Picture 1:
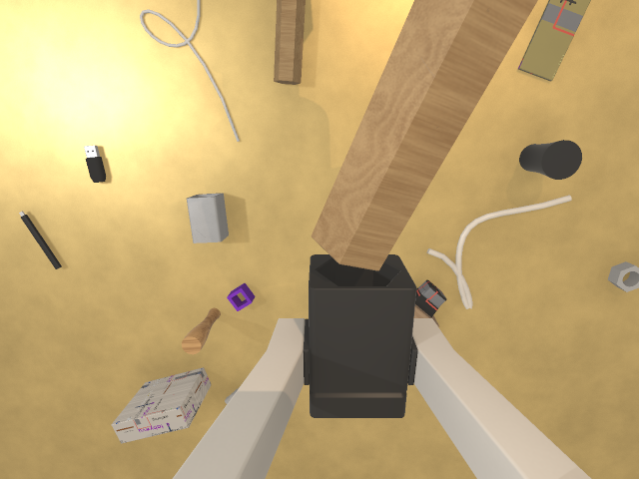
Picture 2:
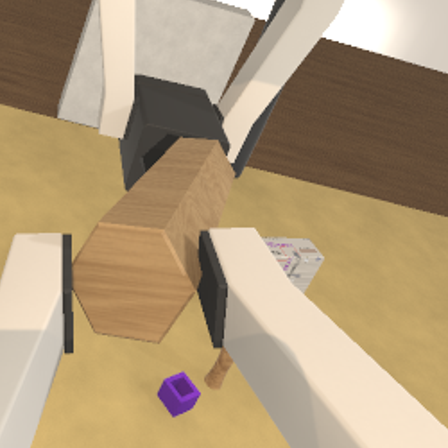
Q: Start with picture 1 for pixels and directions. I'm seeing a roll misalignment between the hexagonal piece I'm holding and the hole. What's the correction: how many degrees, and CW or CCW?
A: 15° CW

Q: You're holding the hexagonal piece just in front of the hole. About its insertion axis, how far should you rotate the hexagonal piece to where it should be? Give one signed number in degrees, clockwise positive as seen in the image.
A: +15°

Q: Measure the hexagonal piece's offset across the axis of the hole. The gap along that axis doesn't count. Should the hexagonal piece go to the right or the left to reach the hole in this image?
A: The right

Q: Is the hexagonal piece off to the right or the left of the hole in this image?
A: The left

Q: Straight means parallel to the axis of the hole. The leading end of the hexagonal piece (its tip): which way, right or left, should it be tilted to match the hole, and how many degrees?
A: Right, 22°

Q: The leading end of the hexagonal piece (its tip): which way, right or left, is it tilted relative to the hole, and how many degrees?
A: Left, 22°

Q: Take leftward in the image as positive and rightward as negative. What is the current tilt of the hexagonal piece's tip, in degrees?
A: 22°

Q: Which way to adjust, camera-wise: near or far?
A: Far.

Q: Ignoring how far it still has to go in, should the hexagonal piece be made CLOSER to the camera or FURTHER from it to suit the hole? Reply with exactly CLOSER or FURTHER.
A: FURTHER

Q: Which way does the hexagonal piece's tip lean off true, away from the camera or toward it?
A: Away

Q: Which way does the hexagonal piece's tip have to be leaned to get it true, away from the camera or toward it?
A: Toward
